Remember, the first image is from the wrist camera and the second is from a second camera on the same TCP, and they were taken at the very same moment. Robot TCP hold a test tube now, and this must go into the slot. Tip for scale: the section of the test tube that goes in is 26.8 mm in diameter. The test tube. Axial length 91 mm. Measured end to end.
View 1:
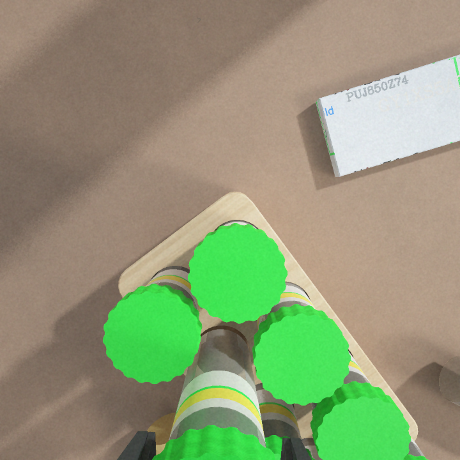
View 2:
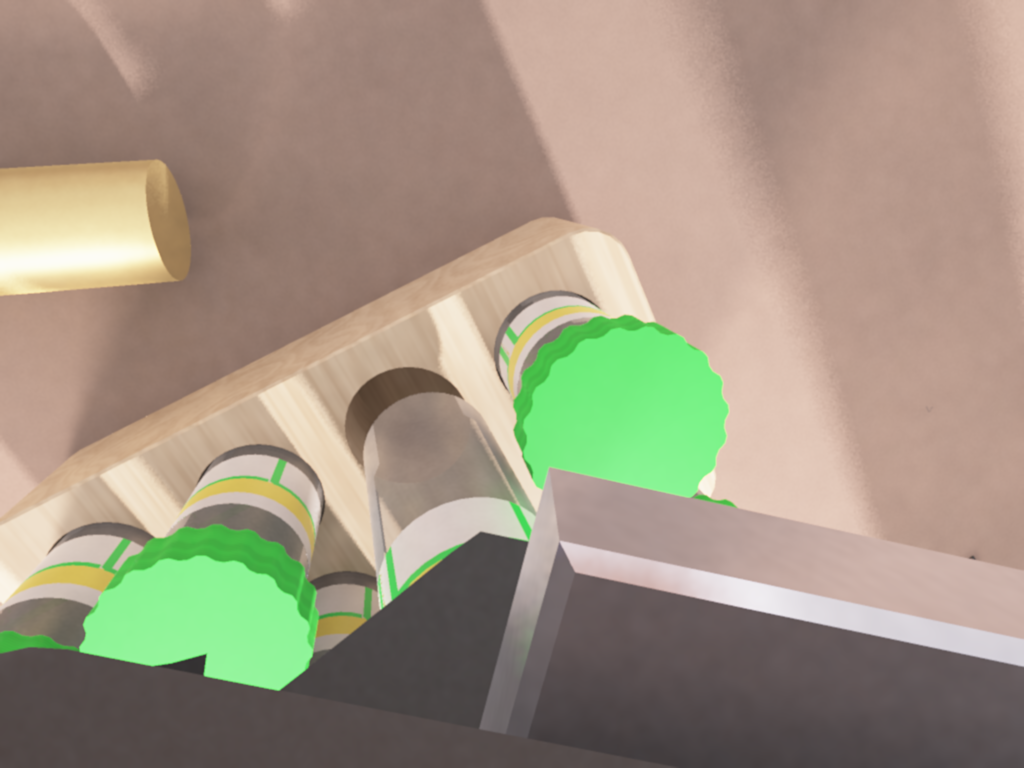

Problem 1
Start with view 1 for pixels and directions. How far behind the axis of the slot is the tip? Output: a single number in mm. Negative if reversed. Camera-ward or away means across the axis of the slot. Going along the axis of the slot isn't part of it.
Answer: -3.9

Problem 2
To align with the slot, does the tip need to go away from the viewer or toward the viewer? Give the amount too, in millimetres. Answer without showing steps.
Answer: Away, 3.9 mm

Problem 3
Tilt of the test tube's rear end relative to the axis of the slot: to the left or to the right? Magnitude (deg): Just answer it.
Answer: Right, 1 deg

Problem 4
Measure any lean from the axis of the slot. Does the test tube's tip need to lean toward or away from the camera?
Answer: It needs to lean toward the camera.

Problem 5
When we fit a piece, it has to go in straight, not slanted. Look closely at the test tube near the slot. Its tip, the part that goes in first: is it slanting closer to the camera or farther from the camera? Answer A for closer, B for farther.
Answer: B
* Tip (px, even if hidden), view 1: (220,357)
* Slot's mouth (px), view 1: (221,352)
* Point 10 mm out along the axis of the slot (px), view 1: (221,362)
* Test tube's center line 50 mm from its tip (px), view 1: (218,419)
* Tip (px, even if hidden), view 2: (428,450)
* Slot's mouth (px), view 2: (408,426)
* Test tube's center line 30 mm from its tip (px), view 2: (453,525)
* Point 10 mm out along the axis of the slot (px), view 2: (409,443)
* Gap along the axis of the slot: 12.8 mm
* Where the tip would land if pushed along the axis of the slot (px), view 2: (425,428)
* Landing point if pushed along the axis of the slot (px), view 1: (222,344)

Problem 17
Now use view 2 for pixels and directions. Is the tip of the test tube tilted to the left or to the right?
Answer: The tip is tilted to the left.

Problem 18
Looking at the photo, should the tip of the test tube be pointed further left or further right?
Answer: It should be pointed further right.
